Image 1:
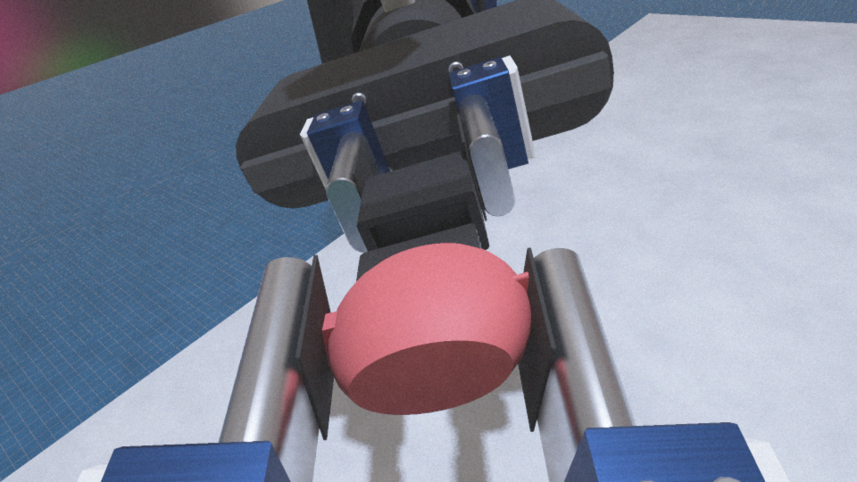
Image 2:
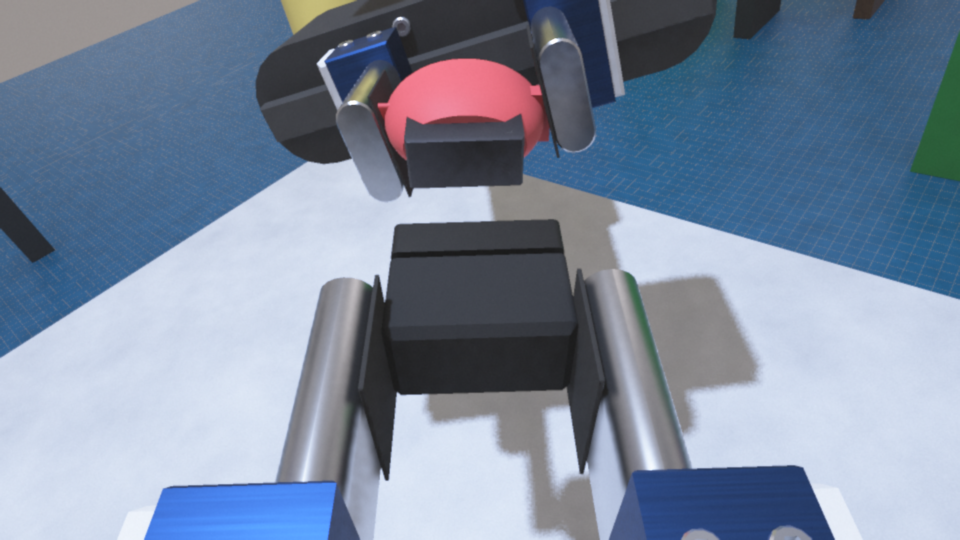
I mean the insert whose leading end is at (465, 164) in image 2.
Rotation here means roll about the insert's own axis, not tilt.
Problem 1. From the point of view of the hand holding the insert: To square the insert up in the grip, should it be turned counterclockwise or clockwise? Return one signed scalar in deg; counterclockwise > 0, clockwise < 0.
-16

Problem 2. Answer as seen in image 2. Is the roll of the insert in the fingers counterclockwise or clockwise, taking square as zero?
Clockwise
